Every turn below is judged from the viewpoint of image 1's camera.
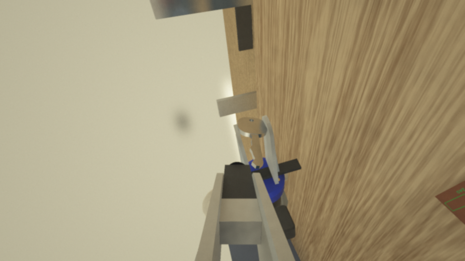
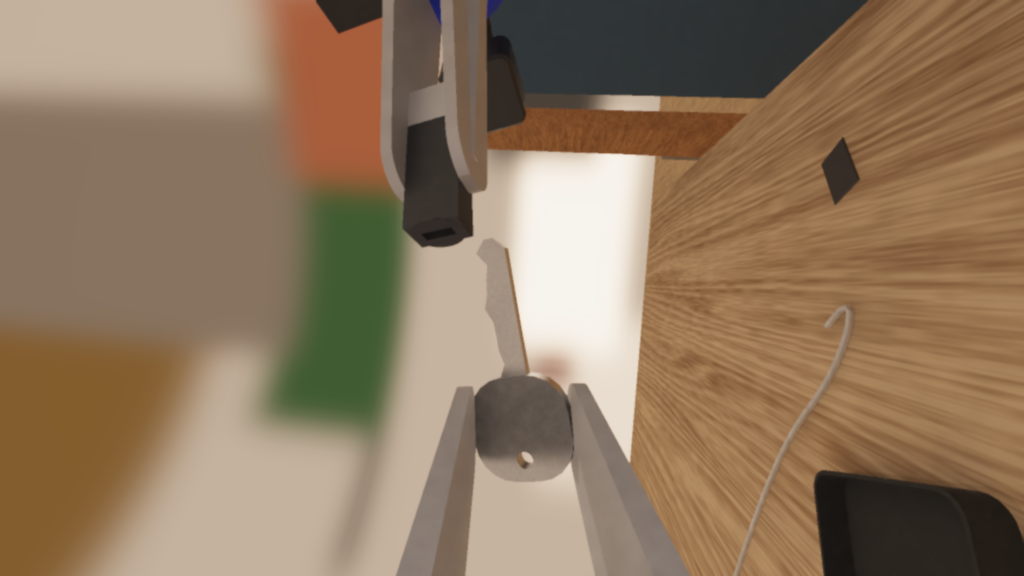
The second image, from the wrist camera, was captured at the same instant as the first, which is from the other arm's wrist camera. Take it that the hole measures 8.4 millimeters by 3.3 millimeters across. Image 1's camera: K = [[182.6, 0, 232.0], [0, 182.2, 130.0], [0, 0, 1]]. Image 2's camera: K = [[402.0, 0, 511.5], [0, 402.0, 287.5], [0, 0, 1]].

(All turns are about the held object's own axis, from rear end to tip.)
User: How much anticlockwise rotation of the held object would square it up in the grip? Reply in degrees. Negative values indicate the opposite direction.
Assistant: 21

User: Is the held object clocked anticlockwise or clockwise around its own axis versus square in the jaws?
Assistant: Clockwise
